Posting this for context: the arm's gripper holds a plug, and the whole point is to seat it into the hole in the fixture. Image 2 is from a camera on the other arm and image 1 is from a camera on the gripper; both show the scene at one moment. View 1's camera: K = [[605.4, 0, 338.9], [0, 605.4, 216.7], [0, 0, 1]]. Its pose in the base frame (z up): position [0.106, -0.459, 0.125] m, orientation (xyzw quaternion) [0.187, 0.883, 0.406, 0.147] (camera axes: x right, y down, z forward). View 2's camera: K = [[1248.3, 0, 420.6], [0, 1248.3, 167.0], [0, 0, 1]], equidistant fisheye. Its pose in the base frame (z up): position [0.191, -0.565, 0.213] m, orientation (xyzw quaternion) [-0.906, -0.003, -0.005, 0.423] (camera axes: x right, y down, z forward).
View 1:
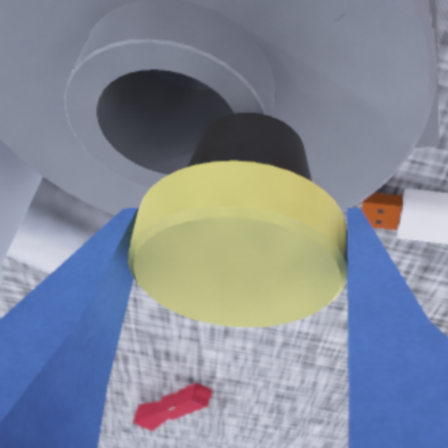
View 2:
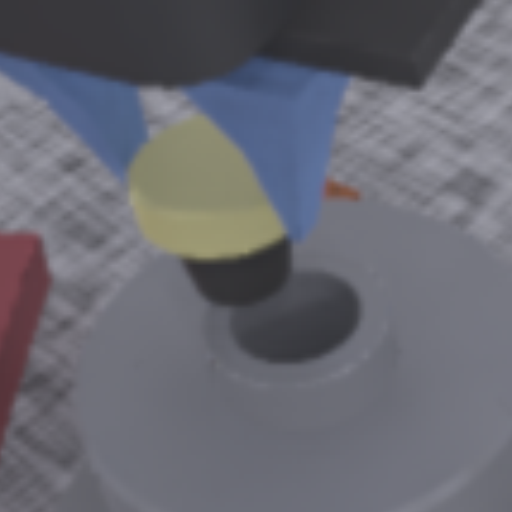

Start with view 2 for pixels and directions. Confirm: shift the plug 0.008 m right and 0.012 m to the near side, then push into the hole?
Not yet. Tilt the plug's back end 2.0 deg to the near side, pivoting on its leading end. Then make that move, and guide it straight in.
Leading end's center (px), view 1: [252, 151]
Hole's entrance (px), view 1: [169, 127]
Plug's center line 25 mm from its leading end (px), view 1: [240, 272]
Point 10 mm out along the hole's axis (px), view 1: [158, 169]
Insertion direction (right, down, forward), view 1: [0.00, -0.77, 0.64]
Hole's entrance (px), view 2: [295, 315]
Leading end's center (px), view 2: [242, 274]
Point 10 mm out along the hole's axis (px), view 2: [286, 274]
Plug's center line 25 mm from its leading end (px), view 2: [218, 164]
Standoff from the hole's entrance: 0.001 m
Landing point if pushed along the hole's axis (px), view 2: [243, 279]
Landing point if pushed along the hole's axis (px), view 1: [253, 145]
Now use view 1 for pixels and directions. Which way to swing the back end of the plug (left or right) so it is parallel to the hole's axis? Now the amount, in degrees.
Left, 1.2 deg
